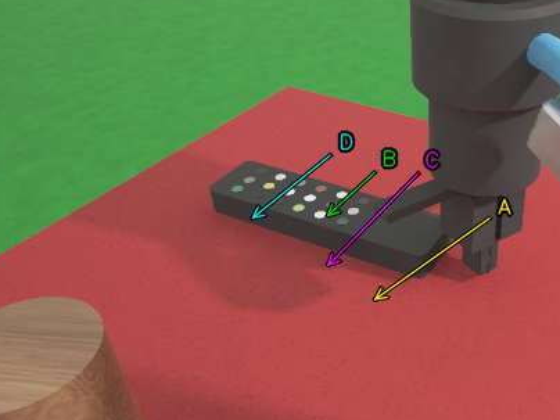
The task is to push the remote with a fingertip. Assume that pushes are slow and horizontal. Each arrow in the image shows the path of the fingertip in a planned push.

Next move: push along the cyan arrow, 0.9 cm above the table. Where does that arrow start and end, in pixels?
From (330, 154) to (253, 217)

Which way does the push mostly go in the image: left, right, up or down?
left

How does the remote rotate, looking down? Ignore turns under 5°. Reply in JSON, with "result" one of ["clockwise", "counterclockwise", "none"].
{"result": "counterclockwise"}
